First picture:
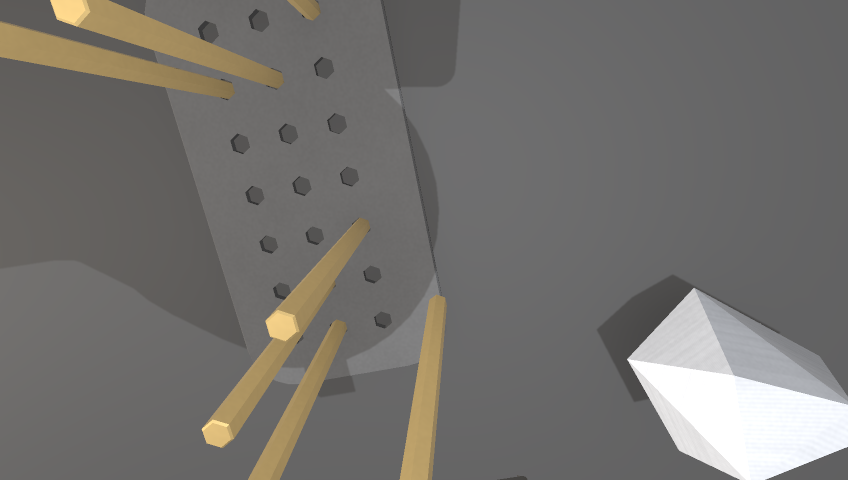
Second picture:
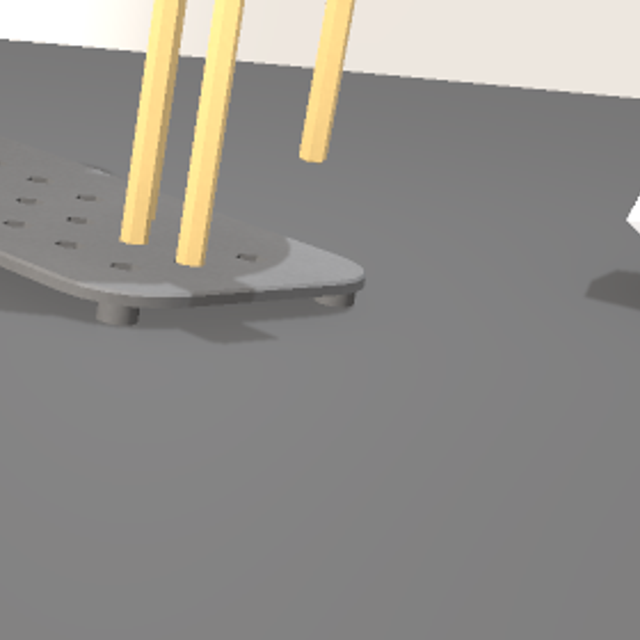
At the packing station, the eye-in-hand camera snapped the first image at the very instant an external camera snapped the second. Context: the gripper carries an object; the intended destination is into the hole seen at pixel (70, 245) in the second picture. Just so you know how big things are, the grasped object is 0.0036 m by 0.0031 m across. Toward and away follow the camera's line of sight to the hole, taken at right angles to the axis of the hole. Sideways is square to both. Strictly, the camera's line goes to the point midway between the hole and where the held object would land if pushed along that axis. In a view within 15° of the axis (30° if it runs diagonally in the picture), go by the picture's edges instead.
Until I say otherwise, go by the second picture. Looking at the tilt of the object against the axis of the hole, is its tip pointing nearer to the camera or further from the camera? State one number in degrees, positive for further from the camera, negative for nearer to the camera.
8
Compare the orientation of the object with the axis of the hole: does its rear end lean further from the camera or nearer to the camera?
Nearer
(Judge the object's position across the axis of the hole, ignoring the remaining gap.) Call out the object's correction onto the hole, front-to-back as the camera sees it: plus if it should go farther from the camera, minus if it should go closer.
-19.7 mm
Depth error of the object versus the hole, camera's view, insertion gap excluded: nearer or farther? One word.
farther
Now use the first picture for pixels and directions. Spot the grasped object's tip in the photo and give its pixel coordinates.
(438, 302)
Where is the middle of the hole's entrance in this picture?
(282, 291)
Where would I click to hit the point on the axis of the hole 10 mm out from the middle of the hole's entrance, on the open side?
(265, 308)
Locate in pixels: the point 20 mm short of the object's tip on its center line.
(430, 364)
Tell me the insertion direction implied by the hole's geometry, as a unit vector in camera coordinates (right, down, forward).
[0.02, -0.23, 0.97]
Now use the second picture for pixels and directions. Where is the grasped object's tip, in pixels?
(312, 159)
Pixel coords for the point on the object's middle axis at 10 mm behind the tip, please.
(325, 84)
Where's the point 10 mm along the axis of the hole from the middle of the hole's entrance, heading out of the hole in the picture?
(81, 166)
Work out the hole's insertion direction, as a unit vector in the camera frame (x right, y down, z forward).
[-0.09, 0.93, 0.37]
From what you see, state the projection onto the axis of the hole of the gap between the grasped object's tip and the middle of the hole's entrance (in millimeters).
10.9
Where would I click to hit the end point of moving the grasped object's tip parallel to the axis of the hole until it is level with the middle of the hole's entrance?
(298, 241)
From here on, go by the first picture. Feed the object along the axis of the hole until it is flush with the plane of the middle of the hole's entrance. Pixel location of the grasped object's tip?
(437, 284)
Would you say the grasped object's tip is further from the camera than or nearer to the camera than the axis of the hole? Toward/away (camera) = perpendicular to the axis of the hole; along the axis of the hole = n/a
Nearer
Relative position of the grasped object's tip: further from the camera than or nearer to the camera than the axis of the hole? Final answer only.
Nearer
